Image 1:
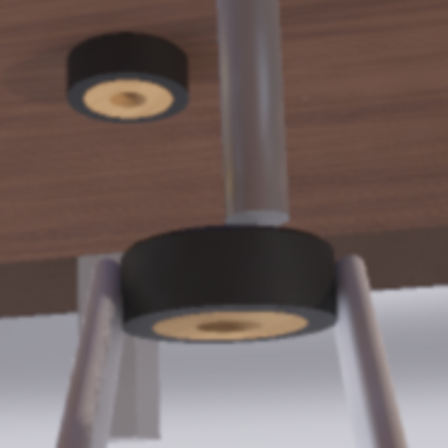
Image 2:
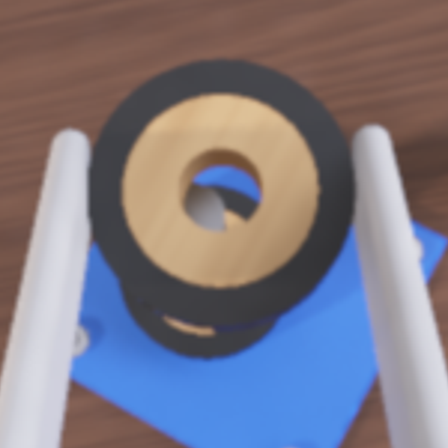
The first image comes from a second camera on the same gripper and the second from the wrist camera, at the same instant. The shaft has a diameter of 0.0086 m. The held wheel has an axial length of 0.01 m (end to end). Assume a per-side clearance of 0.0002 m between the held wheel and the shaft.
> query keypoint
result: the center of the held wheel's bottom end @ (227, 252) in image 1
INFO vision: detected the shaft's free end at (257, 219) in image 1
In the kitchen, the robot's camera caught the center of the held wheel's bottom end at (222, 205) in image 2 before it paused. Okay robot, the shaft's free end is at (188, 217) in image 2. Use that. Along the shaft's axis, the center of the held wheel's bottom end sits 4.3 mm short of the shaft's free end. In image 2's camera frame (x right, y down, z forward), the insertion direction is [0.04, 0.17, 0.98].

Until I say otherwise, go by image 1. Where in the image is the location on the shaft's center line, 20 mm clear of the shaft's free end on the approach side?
(263, 368)

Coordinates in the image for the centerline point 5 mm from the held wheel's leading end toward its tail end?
(228, 289)

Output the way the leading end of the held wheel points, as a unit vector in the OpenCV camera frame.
[-0.03, -0.98, 0.18]

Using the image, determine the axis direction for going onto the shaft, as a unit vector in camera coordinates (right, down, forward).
[-0.03, -0.98, 0.17]

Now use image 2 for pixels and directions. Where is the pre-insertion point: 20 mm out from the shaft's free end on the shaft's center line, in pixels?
(177, 183)

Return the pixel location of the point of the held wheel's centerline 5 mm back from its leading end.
(221, 198)

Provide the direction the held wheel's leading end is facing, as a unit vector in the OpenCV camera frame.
[0.04, 0.17, 0.99]

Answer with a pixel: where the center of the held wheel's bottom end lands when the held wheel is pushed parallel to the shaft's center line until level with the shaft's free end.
(223, 212)

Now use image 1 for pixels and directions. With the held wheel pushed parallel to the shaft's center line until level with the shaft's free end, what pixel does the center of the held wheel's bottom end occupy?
(226, 221)

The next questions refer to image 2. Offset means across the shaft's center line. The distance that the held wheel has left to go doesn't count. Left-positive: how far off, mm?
-4 mm

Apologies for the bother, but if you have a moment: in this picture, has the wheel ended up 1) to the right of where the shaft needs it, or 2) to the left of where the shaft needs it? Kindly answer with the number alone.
1

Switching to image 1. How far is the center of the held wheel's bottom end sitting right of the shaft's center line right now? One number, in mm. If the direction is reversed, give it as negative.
-4

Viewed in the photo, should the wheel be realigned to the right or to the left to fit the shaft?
Right
